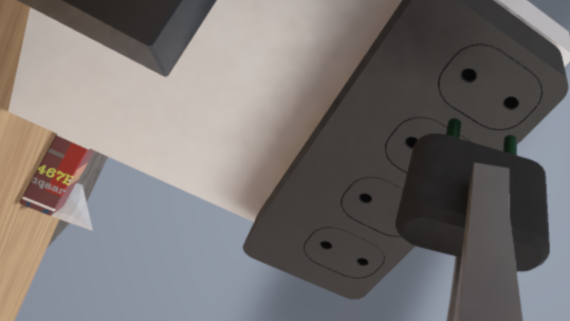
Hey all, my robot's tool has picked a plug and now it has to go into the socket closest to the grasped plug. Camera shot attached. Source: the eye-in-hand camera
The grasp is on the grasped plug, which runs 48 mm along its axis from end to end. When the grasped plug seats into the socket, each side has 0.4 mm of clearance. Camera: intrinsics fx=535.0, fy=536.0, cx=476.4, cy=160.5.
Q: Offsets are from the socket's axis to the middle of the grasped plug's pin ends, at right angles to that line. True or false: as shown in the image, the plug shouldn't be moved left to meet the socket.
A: True
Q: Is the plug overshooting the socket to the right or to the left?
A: left
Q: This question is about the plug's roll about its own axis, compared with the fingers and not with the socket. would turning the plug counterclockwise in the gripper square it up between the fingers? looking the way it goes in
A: yes
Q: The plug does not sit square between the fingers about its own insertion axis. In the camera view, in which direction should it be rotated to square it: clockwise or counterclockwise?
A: Counterclockwise
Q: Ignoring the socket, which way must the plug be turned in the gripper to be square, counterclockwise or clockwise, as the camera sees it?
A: It must be turned counterclockwise in the gripper.
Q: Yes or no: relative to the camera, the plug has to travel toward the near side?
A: Yes
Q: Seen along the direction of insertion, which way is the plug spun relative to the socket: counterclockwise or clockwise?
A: It's spun counterclockwise.
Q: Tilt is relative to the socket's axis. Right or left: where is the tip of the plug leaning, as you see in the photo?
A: right
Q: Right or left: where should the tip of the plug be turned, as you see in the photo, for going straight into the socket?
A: left
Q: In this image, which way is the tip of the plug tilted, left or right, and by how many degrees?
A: Right, 2.4 degrees
